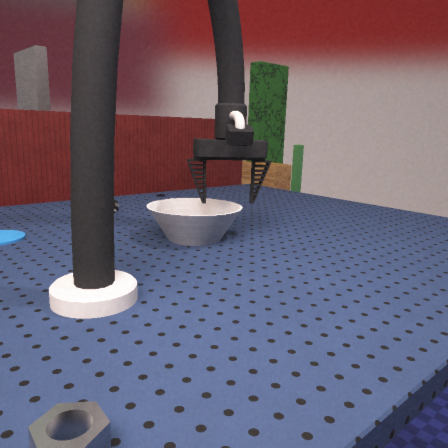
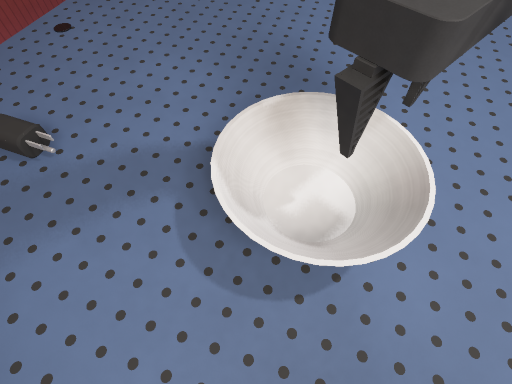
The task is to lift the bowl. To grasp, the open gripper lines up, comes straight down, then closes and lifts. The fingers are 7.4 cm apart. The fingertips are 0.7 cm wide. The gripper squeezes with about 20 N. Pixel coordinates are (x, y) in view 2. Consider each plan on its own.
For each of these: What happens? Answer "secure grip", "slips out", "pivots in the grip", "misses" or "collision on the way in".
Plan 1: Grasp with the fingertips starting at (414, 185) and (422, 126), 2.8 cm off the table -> collision on the way in
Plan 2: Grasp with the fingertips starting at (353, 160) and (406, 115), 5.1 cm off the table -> pivots in the grip
